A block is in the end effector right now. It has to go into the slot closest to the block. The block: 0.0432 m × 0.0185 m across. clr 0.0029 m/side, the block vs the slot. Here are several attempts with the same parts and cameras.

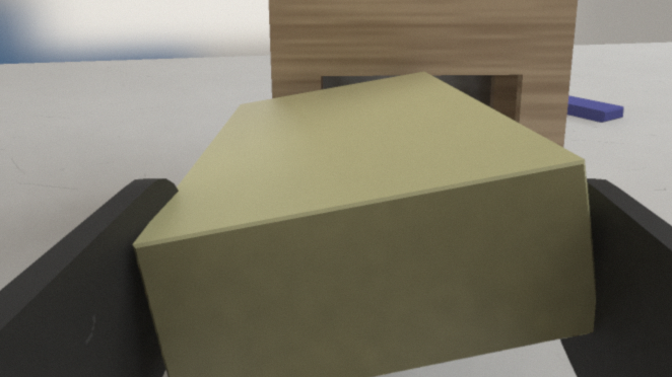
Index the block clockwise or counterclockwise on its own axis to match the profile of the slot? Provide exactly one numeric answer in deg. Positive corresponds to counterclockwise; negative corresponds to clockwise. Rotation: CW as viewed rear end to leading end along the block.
-9
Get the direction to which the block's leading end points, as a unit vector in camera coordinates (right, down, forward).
[-0.07, -0.18, 0.98]

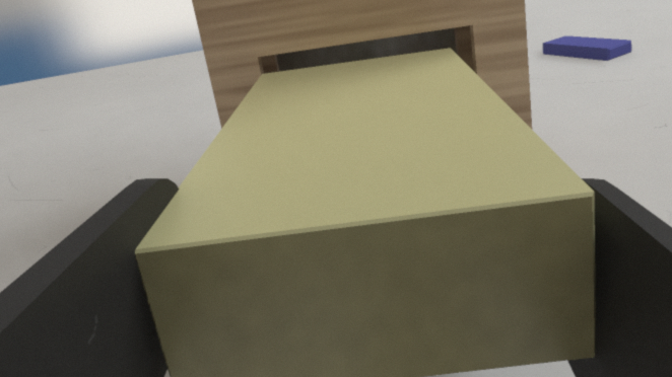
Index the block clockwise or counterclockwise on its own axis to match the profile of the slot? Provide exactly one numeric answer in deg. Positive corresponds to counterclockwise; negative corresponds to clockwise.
1
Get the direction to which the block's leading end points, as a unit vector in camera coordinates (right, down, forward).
[0.00, -0.28, 0.96]
